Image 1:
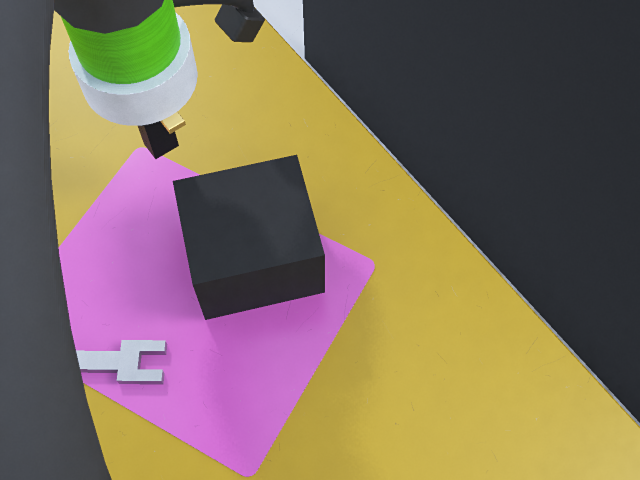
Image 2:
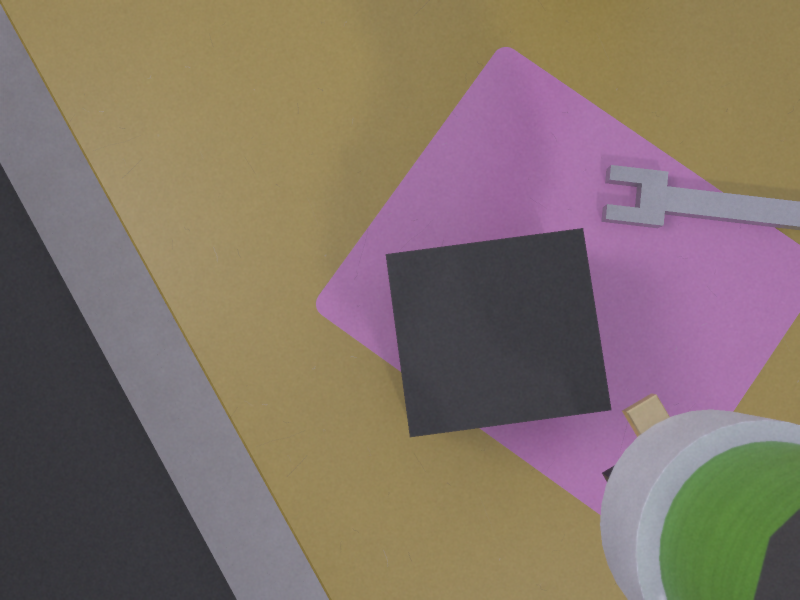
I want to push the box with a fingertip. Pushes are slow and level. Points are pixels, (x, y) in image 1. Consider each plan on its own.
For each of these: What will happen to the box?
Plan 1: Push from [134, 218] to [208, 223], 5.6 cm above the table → It slides along with almost no turn.
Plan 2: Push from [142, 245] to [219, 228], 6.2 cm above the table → It slides along with almost no turn.
